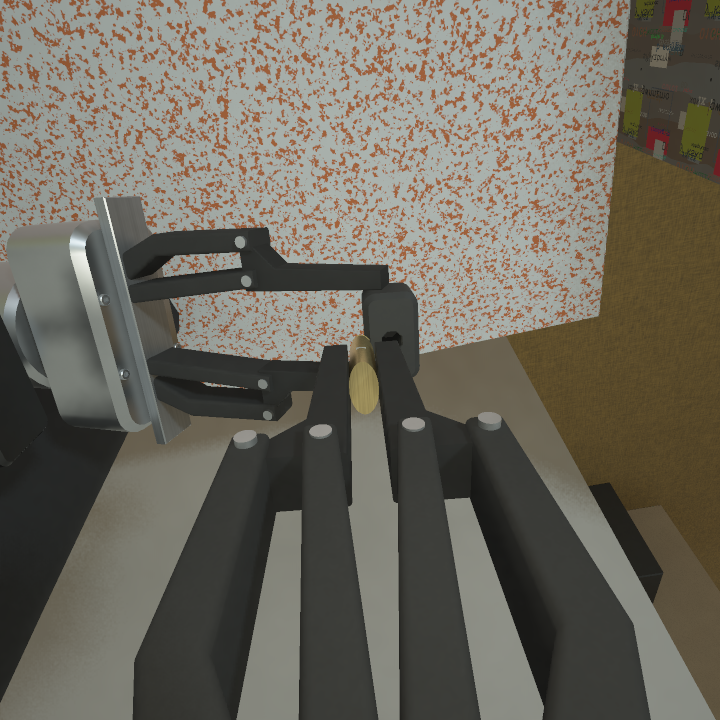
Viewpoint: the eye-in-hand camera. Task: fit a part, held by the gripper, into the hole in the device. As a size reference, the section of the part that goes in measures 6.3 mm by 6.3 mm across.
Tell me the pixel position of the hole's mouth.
(392, 341)

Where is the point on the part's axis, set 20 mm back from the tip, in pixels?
(362, 361)

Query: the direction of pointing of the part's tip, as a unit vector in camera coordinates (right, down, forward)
[-0.02, -0.34, 0.94]

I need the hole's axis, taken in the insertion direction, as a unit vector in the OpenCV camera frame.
[-0.02, -0.34, 0.94]

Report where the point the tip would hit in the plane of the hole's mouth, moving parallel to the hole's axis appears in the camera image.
(361, 342)

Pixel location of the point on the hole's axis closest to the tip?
(392, 341)
